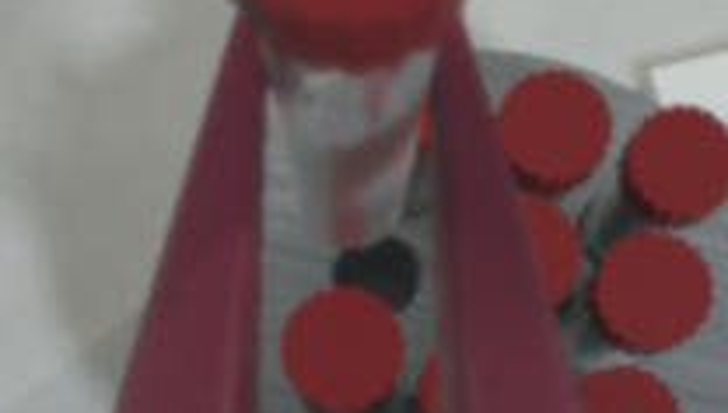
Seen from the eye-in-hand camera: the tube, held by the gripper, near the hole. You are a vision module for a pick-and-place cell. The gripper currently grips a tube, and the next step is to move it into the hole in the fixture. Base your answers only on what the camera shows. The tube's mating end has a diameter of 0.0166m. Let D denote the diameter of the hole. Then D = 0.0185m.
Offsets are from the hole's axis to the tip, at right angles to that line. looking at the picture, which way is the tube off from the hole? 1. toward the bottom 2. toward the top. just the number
1

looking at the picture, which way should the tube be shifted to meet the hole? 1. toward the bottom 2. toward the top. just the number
2

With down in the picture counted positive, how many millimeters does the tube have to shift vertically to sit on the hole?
-2.8 mm

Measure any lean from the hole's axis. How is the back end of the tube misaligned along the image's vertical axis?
Tilted down

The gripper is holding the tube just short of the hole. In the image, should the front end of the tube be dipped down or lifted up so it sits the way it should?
down

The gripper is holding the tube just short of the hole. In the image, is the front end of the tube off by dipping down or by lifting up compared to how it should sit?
up

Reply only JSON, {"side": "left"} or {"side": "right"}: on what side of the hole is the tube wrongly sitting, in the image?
{"side": "left"}

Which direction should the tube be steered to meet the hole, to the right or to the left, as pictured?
It should be steered to the right.

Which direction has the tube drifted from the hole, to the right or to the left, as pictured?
It has drifted to the left.
